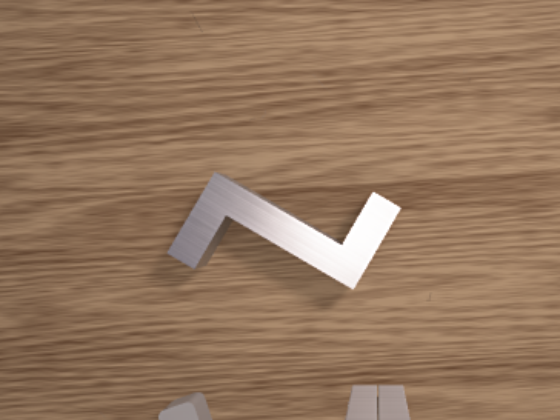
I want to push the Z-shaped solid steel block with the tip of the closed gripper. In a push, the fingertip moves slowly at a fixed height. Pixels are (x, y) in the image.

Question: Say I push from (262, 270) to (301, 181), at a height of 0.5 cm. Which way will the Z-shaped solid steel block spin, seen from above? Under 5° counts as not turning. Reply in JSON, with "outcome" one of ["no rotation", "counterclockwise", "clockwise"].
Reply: {"outcome": "clockwise"}
